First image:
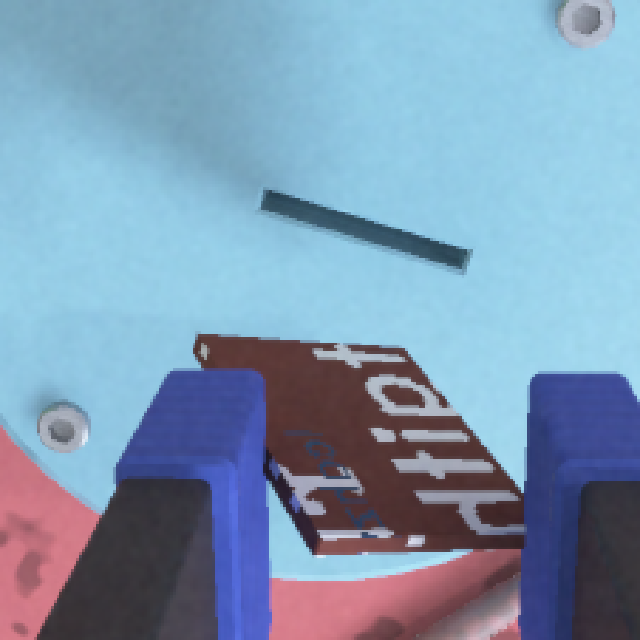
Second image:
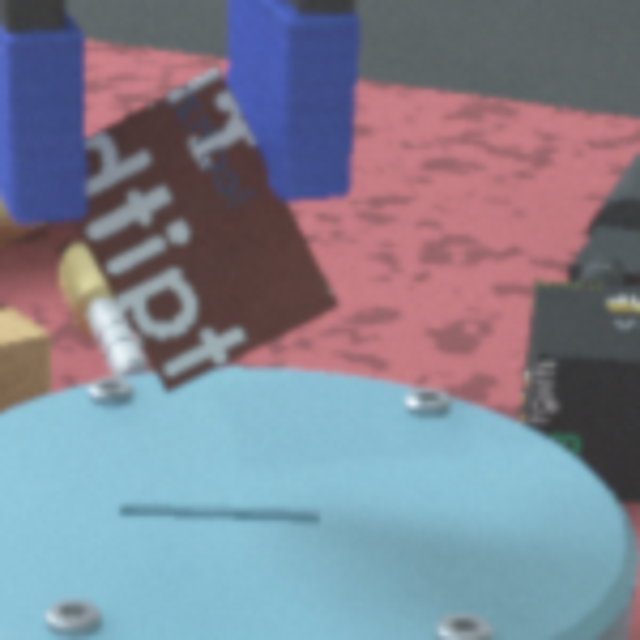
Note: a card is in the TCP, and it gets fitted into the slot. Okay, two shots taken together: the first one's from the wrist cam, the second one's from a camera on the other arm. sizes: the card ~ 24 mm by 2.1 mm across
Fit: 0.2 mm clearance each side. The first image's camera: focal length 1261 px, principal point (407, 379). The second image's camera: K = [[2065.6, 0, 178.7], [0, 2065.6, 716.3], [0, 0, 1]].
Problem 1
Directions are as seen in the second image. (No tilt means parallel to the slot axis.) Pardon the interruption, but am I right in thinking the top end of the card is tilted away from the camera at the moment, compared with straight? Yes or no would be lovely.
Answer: Yes
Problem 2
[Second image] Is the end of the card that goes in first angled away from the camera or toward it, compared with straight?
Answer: toward
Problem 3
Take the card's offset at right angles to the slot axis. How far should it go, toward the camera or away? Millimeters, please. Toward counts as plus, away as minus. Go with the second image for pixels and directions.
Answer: +10 mm
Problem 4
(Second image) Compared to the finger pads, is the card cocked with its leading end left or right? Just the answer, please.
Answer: Right
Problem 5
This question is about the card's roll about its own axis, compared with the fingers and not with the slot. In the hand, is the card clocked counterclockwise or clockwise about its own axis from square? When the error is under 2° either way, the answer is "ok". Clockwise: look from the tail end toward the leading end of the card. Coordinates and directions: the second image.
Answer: Clockwise
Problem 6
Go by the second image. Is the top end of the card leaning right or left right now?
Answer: Left
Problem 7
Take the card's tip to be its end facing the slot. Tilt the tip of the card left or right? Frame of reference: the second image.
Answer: Left
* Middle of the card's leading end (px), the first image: (302, 348)
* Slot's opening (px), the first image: (363, 230)
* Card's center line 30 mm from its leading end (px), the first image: (430, 529)
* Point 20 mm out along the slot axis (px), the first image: (354, 277)
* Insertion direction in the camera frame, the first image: [0.01, -0.35, 0.94]
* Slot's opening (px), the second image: (221, 512)
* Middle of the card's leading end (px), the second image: (252, 349)
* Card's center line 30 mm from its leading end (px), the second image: (136, 130)
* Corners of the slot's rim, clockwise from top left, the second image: (125, 504), (319, 511), (319, 520), (124, 513)
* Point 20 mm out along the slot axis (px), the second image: (227, 362)
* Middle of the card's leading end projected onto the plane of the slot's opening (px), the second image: (246, 480)
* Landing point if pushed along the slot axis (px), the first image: (316, 299)
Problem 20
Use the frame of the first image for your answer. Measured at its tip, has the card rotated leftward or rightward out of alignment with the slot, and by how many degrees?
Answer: Leftward, 29°
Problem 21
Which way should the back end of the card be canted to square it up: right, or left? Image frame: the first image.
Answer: It should be canted left.
